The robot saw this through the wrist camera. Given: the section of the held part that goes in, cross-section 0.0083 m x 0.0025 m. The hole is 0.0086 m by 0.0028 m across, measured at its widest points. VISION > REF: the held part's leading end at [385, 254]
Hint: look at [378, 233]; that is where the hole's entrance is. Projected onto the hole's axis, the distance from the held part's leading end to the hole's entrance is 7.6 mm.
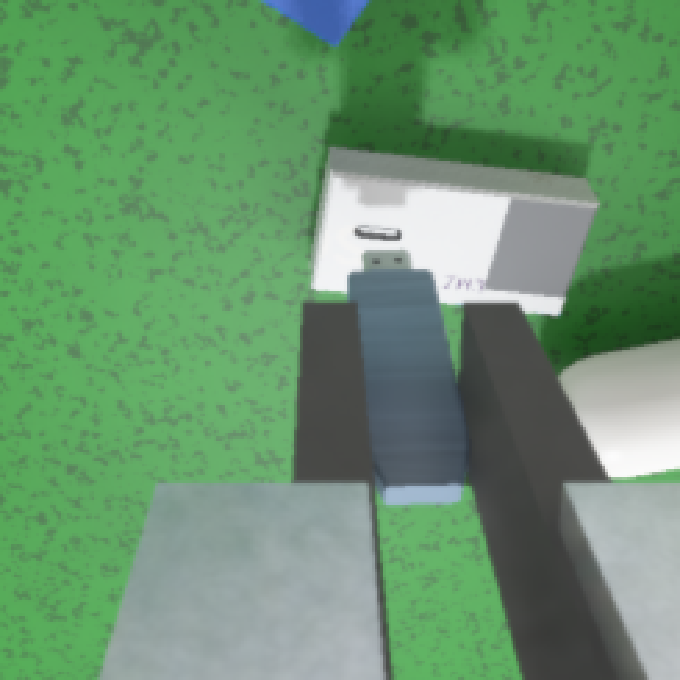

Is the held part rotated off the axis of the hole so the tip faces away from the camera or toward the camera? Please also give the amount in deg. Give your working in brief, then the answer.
If it were straight, the held part would be seen about 34° from end-on
It's seen about 39° from end-on
Its tail end leans 39 - 34 = 5° away from the camera, so its tip points toward the camera
Answer: Toward, 5°

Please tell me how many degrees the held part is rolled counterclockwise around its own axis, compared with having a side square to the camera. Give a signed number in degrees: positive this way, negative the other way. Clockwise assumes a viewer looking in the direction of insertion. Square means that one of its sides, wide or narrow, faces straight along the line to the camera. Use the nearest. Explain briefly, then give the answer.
Across its tip, its midline runs from [360, 254] to [409, 253]
Square to the camera, that would run from [361, 258] to [409, 250]
So it's rolled about 9° clockwise
Answer: -9
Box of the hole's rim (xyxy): [354, 224, 402, 242]
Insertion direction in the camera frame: [-0.02, -0.54, 0.84]
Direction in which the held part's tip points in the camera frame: [-0.04, -0.60, 0.80]
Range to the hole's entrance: 15.8 cm
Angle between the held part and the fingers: 18°
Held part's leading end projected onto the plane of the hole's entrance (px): [381, 230]
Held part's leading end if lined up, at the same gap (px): [381, 257]
